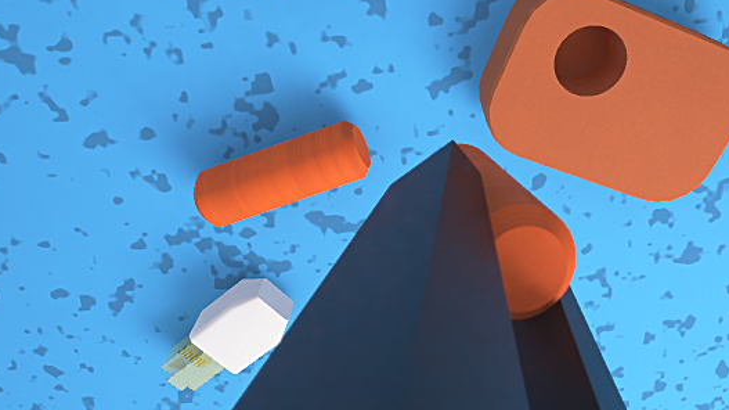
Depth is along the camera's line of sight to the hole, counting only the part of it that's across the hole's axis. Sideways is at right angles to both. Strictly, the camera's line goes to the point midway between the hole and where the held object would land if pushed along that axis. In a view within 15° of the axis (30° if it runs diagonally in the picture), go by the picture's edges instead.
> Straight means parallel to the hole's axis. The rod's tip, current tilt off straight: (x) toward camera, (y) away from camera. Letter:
y
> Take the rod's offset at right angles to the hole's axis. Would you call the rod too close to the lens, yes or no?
No
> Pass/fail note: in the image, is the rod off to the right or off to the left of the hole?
Off to the left
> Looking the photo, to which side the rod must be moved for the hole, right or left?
Right
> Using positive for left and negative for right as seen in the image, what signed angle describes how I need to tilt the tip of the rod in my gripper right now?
-12.7°
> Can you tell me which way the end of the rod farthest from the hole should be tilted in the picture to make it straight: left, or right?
Left
